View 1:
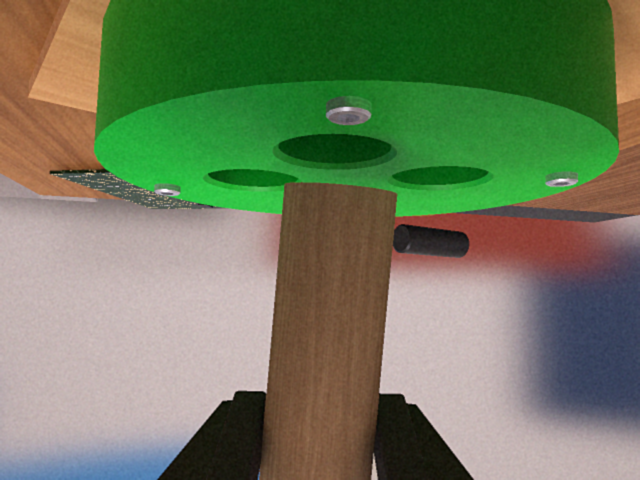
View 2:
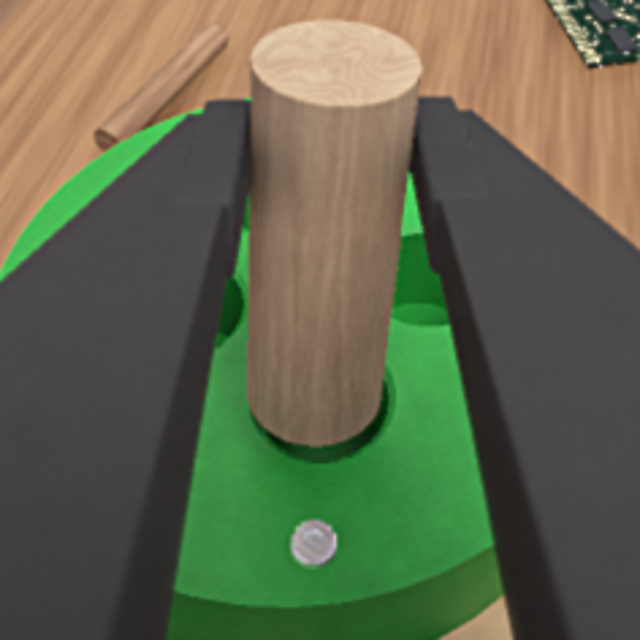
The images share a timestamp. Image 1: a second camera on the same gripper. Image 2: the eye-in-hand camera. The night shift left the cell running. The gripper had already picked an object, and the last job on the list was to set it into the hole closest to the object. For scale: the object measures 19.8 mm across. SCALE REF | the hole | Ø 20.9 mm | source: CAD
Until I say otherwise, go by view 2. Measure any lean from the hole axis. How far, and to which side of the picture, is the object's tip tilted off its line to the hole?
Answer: 4° to the left
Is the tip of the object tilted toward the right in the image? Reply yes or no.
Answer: no
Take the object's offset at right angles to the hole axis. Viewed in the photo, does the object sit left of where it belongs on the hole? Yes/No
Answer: Yes
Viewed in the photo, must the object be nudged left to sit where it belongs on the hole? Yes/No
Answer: No
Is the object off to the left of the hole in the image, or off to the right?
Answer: It's off to the left.
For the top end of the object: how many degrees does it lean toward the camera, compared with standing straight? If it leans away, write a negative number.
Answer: -7°
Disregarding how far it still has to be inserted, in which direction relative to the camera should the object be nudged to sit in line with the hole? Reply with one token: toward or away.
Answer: away
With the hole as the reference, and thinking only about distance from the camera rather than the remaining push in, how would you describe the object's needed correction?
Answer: Further from the camera
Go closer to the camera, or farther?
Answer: Farther.
